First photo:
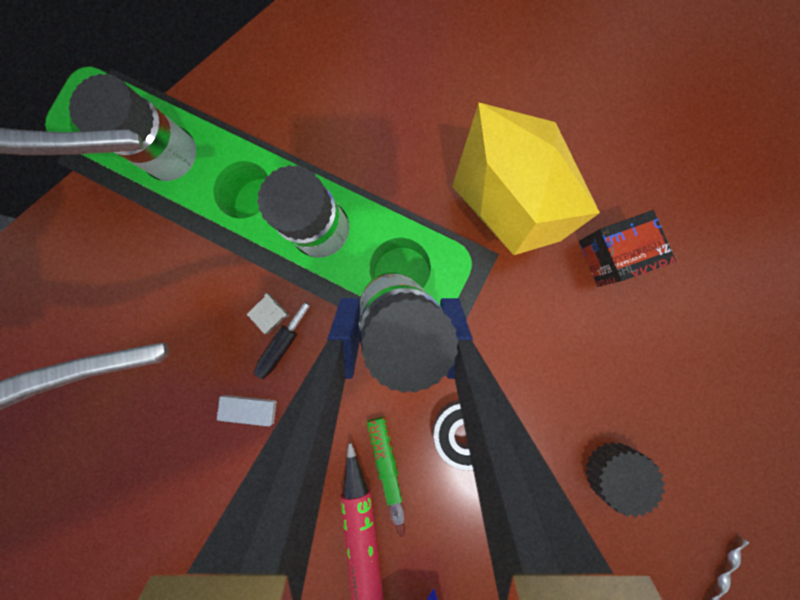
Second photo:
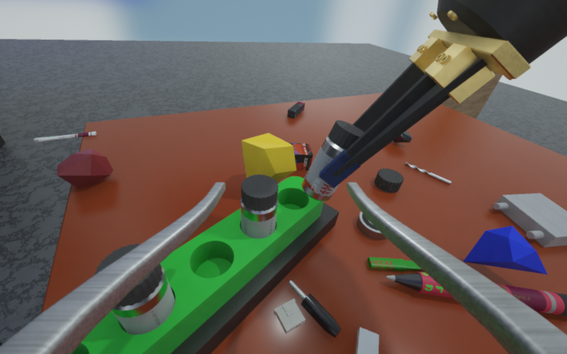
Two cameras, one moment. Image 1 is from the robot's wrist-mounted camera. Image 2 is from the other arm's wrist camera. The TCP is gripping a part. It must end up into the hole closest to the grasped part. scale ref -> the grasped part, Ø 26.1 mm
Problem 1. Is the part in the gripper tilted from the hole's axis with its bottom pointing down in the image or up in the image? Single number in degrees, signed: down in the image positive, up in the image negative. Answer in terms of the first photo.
-15
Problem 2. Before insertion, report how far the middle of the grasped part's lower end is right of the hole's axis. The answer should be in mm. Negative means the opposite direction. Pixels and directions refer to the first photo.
-2.7
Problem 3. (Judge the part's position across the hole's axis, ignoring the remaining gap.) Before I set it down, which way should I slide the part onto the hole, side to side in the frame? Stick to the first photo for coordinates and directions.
Right
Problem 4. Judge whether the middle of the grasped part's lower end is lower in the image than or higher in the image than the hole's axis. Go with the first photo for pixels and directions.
Lower
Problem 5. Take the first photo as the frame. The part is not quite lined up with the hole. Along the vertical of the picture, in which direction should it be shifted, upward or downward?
Upward
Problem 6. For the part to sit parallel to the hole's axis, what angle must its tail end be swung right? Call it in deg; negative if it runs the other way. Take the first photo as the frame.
-9
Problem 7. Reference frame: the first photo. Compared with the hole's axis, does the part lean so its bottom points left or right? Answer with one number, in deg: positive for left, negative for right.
+9
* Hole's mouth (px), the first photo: [399, 267]
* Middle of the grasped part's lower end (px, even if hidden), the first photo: [391, 303]
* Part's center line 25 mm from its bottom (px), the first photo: [397, 317]
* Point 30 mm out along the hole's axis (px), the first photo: [395, 253]
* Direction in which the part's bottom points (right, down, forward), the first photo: [-0.10, -0.18, 0.98]
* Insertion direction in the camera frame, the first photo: [0.05, 0.09, 0.99]
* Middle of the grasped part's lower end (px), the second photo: [315, 192]
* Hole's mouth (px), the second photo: [293, 198]
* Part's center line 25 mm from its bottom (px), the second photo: [329, 167]
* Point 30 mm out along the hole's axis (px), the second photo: [297, 170]
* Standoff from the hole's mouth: 14.5 mm
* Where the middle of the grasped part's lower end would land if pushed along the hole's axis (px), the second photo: [312, 204]
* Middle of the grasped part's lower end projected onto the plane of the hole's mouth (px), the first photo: [394, 305]
